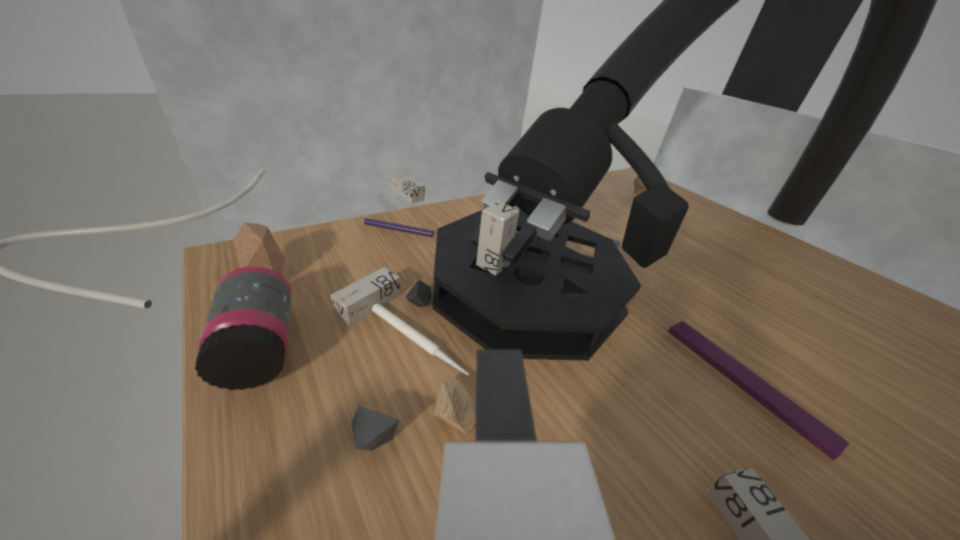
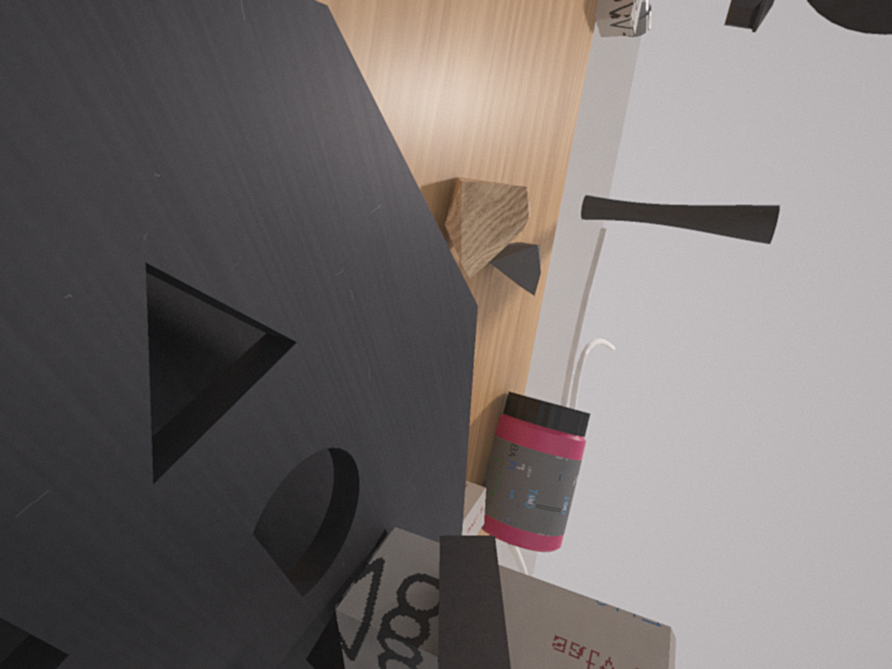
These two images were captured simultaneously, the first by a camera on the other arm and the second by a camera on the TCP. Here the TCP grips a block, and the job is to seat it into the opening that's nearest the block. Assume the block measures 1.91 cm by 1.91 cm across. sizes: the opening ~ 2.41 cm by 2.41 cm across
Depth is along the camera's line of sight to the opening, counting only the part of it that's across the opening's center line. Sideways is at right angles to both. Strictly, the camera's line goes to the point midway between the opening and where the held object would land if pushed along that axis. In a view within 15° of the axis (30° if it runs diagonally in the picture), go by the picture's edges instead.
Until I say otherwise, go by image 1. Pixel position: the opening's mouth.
(488, 263)
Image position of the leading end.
(492, 265)
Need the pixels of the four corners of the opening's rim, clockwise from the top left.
(479, 252), (506, 260), (498, 276), (469, 267)
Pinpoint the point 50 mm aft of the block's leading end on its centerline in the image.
(500, 211)
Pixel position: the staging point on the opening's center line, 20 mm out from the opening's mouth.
(491, 242)
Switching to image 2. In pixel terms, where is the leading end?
(368, 599)
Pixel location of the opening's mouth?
(365, 614)
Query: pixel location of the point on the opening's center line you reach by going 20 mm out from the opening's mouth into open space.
(458, 666)
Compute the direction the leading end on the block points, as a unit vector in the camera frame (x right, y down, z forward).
[-0.90, -0.15, 0.40]
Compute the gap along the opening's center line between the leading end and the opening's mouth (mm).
0.9 mm
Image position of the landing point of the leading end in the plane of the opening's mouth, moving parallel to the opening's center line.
(364, 597)
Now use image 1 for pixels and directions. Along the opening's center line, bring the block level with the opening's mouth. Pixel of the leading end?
(492, 266)
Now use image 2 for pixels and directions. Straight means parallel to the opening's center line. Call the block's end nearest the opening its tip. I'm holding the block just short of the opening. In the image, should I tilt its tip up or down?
Up
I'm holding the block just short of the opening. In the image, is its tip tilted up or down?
Down
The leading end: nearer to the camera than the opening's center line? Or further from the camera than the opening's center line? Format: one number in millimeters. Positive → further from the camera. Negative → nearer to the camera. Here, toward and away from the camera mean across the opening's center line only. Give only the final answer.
-4.0
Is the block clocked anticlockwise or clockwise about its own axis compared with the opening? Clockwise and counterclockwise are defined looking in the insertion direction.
clockwise
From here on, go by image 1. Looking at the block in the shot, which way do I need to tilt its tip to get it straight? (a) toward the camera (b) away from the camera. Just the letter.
a
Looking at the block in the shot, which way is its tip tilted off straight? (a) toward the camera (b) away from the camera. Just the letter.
b
